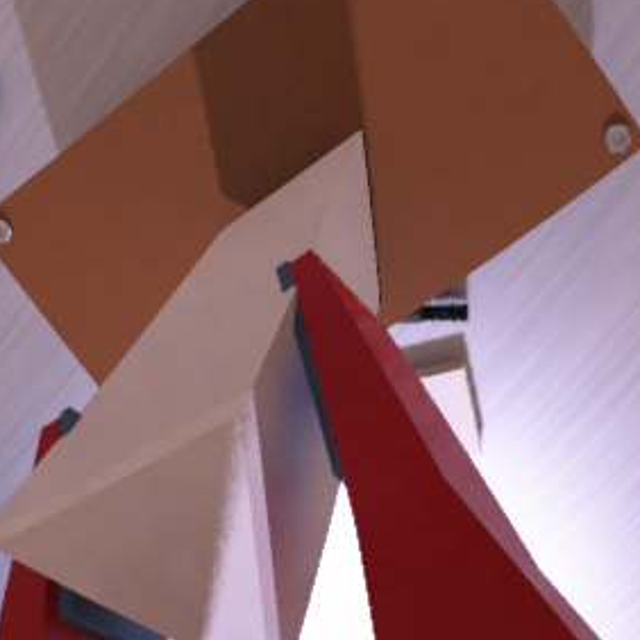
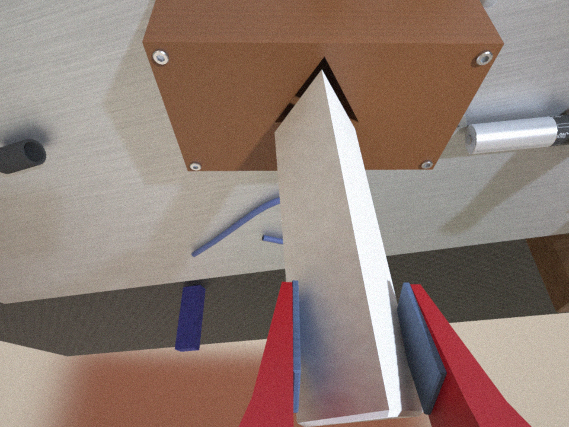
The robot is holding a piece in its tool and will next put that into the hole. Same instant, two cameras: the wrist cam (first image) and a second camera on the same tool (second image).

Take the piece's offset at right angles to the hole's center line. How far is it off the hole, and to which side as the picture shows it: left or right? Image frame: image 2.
1 mm to the left
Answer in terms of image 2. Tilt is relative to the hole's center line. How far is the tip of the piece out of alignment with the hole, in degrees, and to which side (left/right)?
3 degrees, left
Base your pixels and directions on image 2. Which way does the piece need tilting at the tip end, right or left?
Right
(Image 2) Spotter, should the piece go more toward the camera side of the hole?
Yes
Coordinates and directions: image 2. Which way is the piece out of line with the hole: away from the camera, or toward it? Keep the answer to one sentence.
It is out of line away from the camera.
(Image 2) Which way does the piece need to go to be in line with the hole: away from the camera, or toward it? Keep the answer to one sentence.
It needs to go toward the camera.
